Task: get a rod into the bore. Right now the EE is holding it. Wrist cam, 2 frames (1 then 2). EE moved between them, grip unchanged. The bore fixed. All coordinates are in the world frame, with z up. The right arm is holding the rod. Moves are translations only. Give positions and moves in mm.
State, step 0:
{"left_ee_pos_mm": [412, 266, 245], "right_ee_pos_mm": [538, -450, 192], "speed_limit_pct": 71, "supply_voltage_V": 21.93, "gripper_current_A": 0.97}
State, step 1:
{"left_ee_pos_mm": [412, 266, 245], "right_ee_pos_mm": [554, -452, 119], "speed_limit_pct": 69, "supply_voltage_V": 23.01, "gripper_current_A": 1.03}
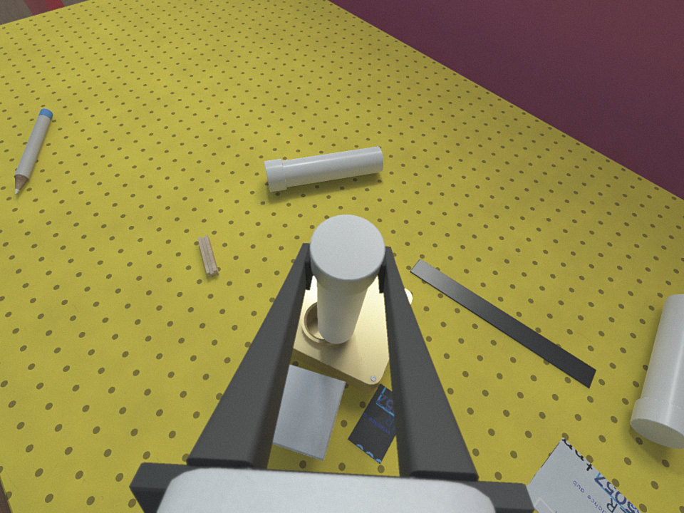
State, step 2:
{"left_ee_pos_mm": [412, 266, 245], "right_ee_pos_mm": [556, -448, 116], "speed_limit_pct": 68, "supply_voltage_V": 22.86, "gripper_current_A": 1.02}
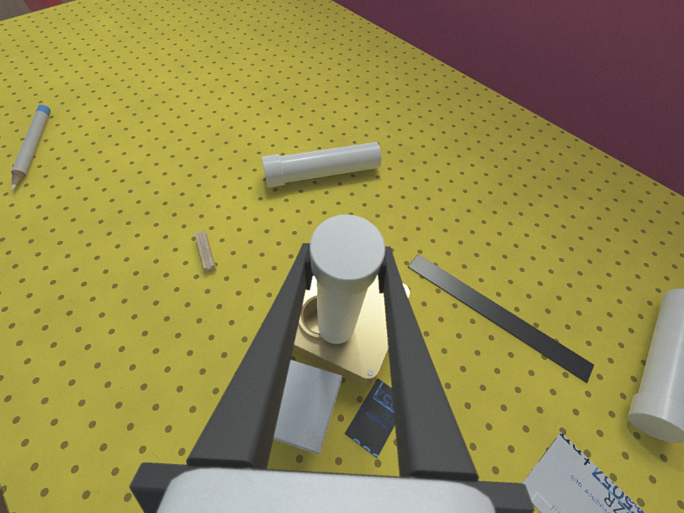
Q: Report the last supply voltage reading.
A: 22.86 V
